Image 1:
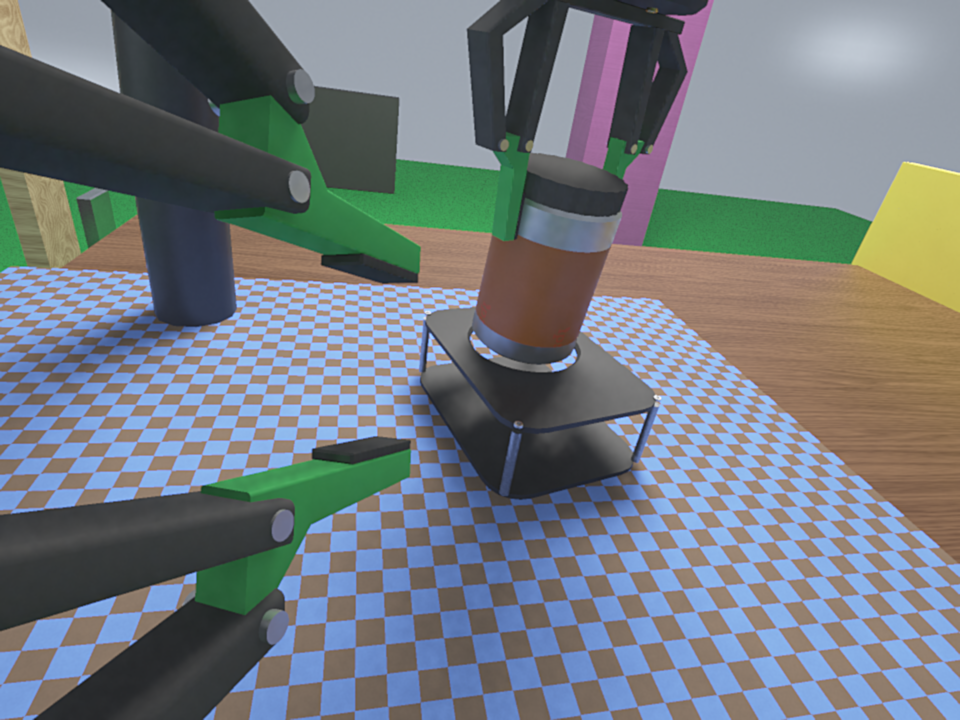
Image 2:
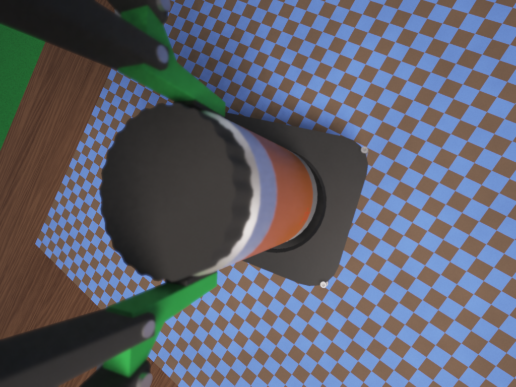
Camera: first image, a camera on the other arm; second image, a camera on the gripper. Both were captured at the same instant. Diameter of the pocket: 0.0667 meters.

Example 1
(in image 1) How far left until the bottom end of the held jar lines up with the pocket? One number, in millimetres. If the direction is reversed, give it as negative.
-2
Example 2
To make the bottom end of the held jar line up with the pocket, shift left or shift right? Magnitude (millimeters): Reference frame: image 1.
Right, 2 mm
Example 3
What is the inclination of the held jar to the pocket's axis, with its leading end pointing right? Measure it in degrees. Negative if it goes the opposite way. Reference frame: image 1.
-4.6
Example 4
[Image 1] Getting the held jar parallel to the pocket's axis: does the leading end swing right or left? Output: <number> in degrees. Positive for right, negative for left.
4.6
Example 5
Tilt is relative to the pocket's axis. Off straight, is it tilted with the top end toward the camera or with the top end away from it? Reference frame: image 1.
Top toward
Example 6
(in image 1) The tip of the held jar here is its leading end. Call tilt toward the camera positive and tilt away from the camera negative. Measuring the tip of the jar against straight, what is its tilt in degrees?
-3.5°
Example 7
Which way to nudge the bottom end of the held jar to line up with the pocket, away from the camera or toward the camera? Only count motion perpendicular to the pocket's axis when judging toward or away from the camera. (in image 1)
Away
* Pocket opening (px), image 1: x=524, y=341
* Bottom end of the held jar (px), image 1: x=522, y=336
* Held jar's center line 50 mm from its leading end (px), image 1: x=544, y=260
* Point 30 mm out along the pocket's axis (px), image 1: x=533, y=297
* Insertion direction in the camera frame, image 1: [-0.13, 0.86, 0.49]
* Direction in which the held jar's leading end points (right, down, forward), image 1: [-0.20, 0.81, 0.55]
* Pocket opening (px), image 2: x=273, y=200
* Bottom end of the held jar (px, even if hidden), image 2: x=270, y=195
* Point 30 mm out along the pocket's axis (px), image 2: x=258, y=200
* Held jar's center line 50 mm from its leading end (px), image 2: x=232, y=194
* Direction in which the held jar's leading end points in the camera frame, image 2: [0.43, 0.02, 0.90]
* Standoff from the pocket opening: 5 mm
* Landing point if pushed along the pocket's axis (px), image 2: x=272, y=195
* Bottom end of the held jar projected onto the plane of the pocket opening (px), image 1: x=521, y=343
